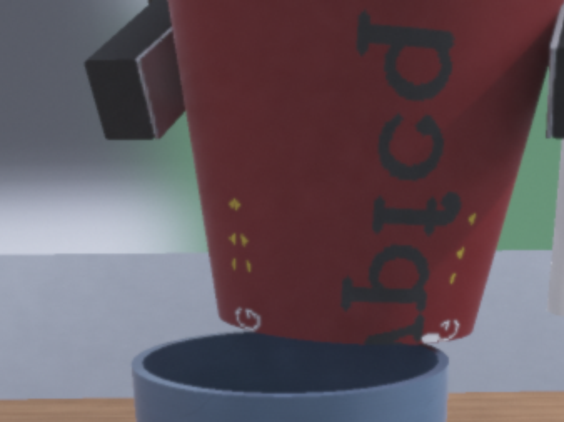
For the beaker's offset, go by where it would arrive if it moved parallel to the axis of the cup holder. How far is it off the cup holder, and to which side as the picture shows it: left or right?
8 mm to the right
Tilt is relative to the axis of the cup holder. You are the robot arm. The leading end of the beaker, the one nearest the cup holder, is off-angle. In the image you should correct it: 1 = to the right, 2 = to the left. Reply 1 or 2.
1
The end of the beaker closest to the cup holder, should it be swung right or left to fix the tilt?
It should be swung right.
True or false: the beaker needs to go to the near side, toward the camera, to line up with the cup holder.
True
